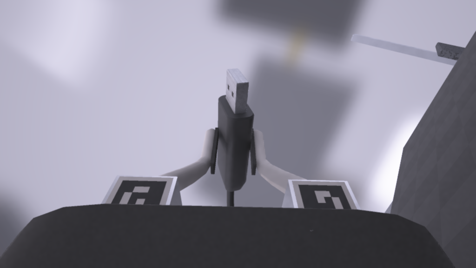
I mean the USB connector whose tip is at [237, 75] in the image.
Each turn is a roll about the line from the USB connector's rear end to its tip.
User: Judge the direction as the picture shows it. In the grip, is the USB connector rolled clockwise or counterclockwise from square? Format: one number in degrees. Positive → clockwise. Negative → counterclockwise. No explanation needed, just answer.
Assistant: -18
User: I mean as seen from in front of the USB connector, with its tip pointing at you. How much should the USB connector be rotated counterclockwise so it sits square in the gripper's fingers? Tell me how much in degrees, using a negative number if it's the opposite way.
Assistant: -18
